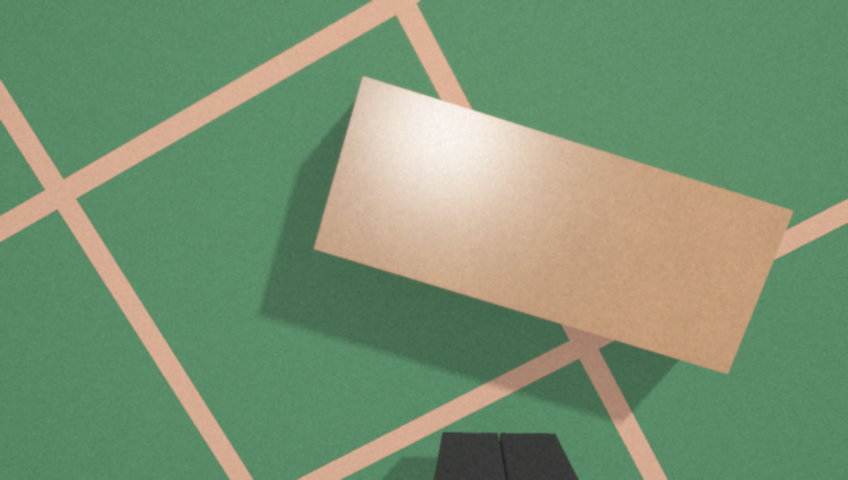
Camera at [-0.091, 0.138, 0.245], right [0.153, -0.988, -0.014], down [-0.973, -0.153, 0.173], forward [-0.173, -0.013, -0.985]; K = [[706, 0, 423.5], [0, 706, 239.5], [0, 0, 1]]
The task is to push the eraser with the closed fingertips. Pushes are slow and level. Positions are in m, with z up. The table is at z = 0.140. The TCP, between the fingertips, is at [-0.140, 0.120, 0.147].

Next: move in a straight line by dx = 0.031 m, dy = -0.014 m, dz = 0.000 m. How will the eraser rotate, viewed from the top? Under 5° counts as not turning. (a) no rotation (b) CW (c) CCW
c

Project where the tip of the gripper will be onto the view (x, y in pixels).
[630, 271]
